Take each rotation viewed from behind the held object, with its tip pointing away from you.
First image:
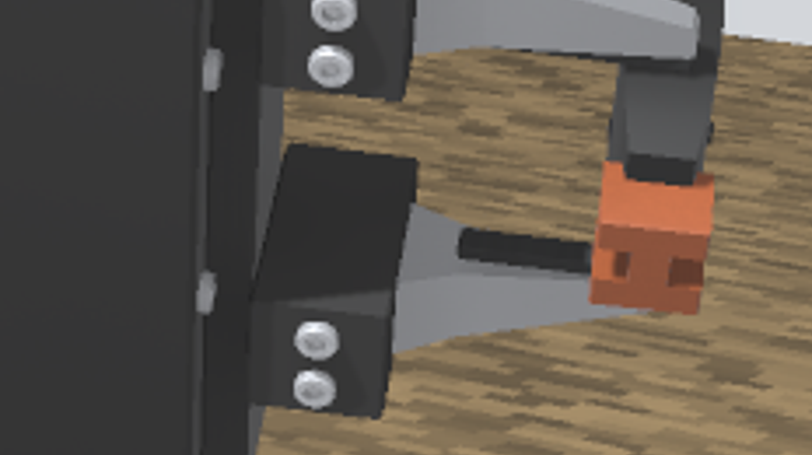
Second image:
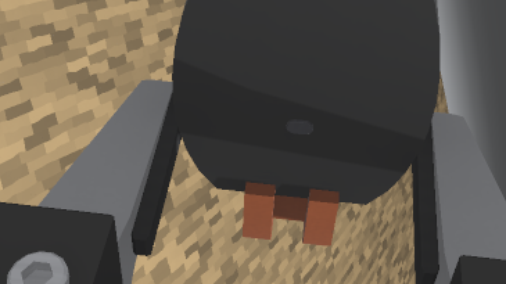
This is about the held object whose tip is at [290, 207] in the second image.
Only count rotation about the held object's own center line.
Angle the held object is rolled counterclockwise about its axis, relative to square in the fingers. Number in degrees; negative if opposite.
1
